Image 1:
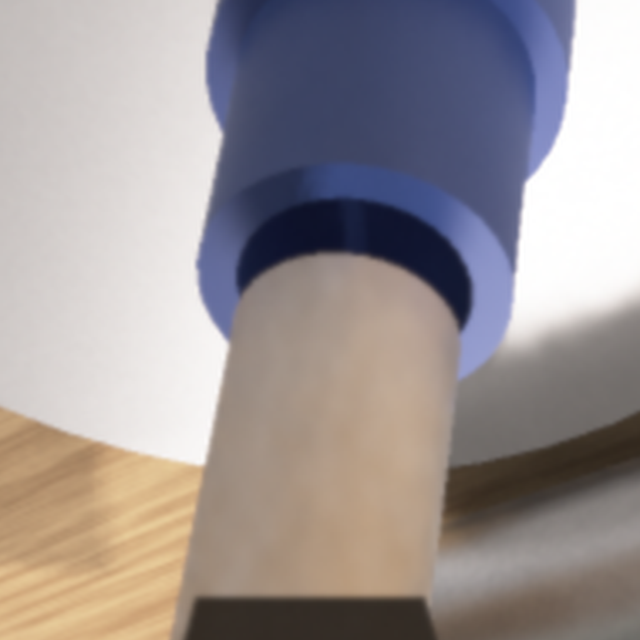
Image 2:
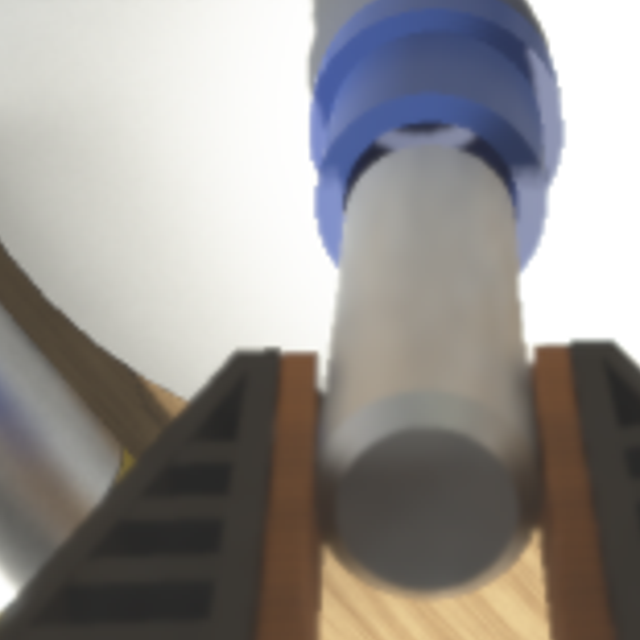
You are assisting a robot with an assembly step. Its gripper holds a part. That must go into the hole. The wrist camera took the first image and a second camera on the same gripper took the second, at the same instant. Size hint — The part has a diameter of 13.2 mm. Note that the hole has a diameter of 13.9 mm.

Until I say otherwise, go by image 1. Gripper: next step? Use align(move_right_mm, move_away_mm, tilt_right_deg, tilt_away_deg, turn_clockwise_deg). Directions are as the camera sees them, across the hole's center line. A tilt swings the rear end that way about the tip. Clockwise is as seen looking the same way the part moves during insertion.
align(0.0, 0.0, 0, 1, 0)

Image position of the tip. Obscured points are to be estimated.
x=349, y=324

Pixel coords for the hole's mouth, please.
x=354, y=290

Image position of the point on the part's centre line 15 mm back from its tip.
x=316, y=528

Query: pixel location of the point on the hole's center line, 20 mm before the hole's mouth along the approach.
x=310, y=569

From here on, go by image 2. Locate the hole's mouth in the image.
x=430, y=205

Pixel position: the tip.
x=429, y=218

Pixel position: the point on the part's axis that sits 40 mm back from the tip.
x=426, y=489

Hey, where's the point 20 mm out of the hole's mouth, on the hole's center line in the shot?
x=422, y=316

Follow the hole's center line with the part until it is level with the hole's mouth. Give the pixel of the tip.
x=430, y=205

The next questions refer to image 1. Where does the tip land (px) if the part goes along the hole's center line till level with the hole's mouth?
x=354, y=290
